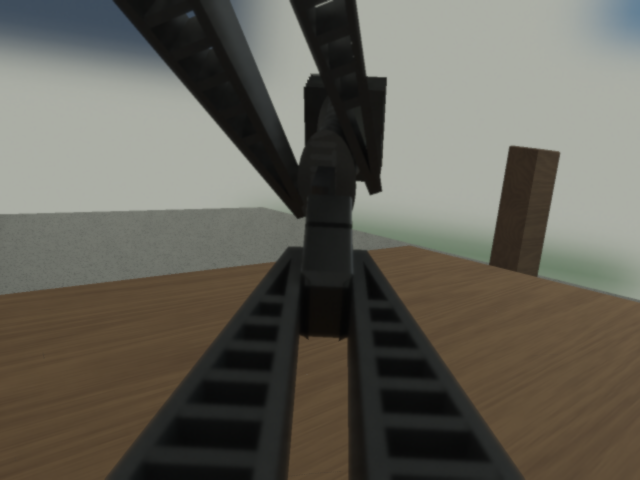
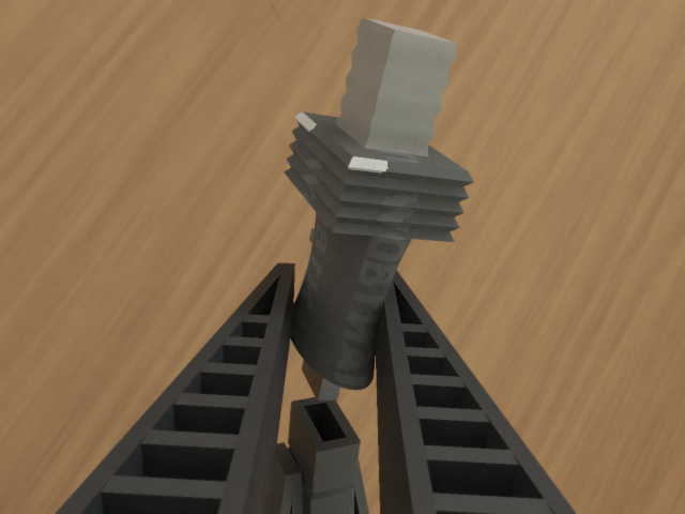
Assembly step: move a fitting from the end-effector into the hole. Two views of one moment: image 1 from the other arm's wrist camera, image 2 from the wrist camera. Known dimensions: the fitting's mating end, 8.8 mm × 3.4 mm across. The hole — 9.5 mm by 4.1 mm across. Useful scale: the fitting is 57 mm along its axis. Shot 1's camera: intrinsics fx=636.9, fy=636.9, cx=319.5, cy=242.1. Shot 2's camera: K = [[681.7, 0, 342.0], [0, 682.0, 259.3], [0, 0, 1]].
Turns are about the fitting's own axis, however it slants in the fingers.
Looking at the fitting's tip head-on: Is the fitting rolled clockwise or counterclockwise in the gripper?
clockwise
